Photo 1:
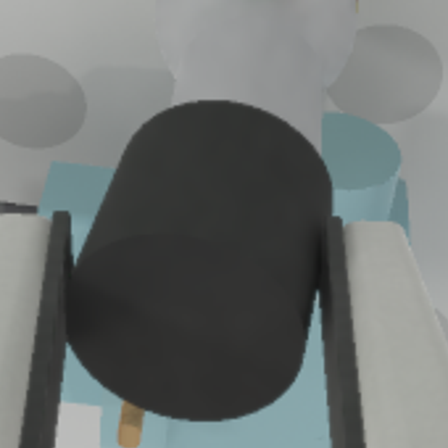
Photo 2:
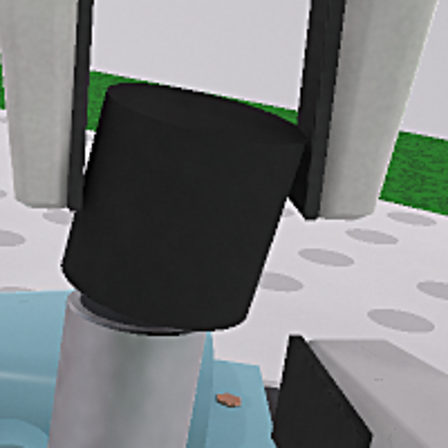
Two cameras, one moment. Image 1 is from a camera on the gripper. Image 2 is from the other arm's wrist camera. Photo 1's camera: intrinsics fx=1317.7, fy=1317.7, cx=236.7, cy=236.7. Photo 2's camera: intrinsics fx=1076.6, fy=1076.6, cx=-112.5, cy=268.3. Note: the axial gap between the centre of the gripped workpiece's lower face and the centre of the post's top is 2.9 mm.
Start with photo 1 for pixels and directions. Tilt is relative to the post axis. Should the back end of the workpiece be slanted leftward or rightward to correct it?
It should be slanted rightward.
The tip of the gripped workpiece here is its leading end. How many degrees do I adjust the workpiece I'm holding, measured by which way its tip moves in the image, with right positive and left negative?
-7°
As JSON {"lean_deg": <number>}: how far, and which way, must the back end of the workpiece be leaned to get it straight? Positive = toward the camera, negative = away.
{"lean_deg": -2}
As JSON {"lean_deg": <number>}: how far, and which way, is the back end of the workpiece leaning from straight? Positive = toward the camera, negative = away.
{"lean_deg": 2}
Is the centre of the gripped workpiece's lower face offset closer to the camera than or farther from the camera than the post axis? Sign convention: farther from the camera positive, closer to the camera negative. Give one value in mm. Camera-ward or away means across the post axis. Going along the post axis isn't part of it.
-1
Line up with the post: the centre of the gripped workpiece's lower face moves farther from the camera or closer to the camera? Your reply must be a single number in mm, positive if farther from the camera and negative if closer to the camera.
1
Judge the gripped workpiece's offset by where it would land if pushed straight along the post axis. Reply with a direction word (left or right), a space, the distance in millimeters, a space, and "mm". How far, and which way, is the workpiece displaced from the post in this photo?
left 1 mm
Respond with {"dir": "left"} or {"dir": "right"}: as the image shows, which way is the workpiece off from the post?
{"dir": "left"}
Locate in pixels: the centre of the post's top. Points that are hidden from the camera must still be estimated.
(239,186)
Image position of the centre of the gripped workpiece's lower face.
(226,191)
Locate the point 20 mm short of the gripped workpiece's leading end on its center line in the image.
(185,322)
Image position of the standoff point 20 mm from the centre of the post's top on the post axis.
(227,321)
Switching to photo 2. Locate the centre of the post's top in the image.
(137,305)
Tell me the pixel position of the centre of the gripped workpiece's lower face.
(152,288)
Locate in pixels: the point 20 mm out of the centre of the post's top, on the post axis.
(162,140)
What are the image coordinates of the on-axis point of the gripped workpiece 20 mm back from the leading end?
(201,123)
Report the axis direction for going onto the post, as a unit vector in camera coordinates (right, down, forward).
[-0.07, 0.94, 0.34]
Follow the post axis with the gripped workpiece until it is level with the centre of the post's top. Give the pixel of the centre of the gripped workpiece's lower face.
(149,311)
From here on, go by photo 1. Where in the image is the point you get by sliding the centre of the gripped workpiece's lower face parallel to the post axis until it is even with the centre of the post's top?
(227,174)
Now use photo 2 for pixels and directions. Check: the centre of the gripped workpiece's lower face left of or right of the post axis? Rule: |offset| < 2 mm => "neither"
neither
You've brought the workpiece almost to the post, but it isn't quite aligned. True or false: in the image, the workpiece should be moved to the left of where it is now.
True
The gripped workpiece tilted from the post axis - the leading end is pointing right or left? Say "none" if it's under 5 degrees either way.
Left
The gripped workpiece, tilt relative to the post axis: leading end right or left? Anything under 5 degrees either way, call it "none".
Left
